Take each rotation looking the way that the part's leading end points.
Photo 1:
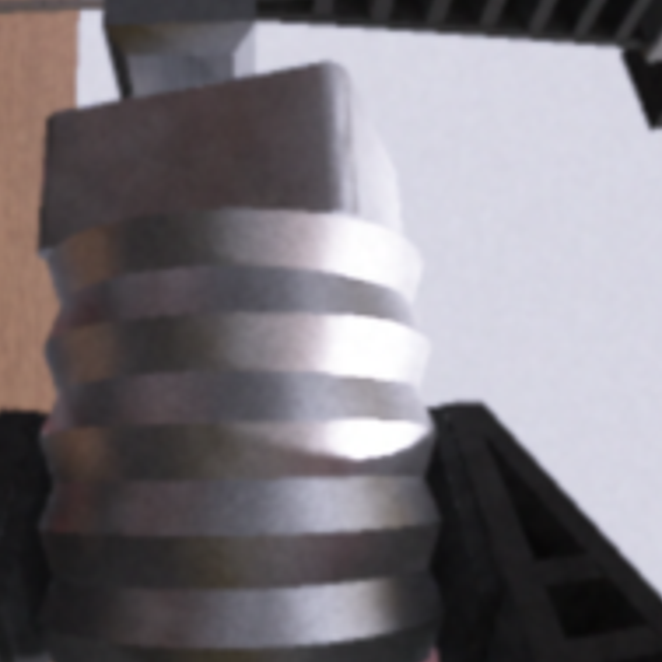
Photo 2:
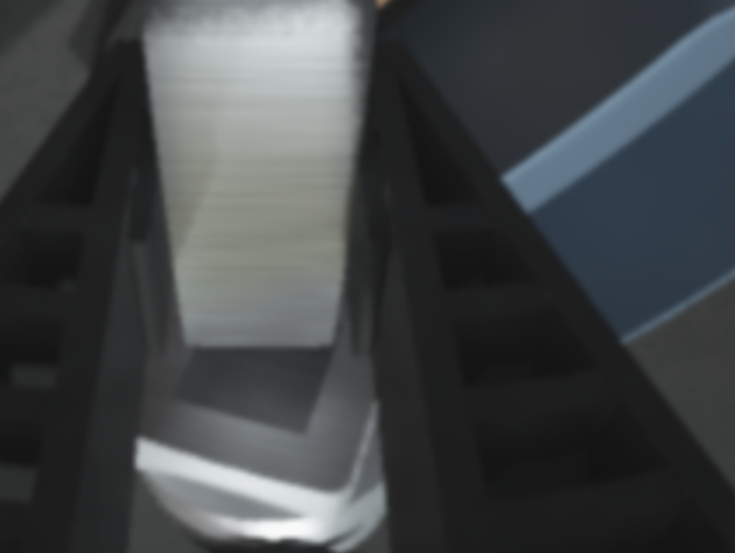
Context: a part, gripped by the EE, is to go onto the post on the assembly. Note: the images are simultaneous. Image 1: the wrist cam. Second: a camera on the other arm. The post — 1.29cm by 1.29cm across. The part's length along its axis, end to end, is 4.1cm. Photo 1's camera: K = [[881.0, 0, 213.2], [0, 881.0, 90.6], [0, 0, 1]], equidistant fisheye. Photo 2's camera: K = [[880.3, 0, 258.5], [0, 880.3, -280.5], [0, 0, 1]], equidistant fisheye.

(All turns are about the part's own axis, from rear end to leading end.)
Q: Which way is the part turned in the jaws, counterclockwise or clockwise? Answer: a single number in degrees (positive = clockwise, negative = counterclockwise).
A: -18
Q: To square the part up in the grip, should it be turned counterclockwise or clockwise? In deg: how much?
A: Clockwise, 18°
